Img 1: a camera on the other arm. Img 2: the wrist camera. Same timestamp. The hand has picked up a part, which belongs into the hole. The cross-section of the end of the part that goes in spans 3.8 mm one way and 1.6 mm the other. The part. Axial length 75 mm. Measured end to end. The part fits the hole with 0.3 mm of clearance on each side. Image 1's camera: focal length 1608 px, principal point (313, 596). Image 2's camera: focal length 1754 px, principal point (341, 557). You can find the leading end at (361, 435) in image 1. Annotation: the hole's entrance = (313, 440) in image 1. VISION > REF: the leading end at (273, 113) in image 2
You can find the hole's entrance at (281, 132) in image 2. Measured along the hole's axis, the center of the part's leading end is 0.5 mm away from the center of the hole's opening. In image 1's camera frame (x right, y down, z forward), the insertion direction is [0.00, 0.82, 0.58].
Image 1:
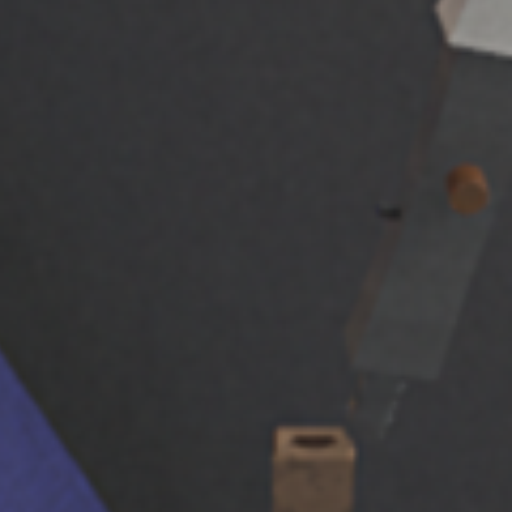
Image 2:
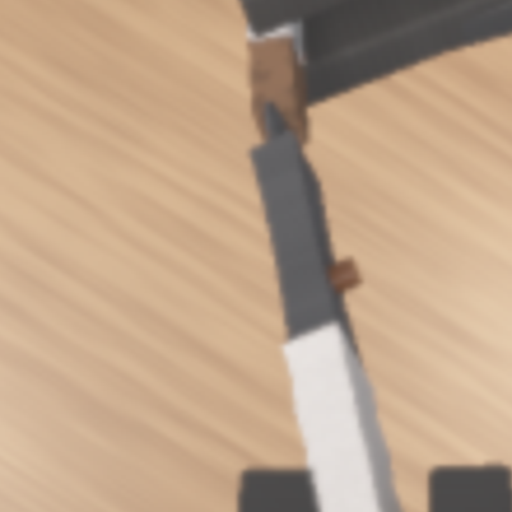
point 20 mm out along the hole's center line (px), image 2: (292, 295)
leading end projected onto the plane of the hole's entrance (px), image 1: (361, 441)
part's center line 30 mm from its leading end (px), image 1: (471, 131)
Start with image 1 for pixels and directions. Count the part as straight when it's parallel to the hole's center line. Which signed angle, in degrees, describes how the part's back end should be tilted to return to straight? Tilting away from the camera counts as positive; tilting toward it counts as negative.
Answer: +9°
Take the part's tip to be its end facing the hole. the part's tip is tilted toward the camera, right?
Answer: no
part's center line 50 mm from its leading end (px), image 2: (351, 468)
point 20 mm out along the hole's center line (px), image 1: (313, 224)
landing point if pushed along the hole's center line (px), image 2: (272, 109)
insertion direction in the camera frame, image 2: [-0.07, -0.92, 0.38]
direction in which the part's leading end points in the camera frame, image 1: [-0.25, 0.69, 0.67]
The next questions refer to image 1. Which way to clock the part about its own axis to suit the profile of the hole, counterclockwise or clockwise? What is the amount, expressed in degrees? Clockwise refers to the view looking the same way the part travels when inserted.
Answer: Unclear from this view: probably between 33° clockwise and 2° clockwise. I'd look again from closer, or from another side.
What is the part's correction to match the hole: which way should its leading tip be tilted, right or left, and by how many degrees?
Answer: Right, 15 degrees
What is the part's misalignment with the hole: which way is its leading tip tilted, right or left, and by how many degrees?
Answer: Left, 15 degrees
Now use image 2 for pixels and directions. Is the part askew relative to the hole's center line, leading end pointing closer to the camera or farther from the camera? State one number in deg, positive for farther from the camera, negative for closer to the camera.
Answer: 16
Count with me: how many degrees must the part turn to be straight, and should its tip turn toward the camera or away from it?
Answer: 16 degrees, toward the camera.
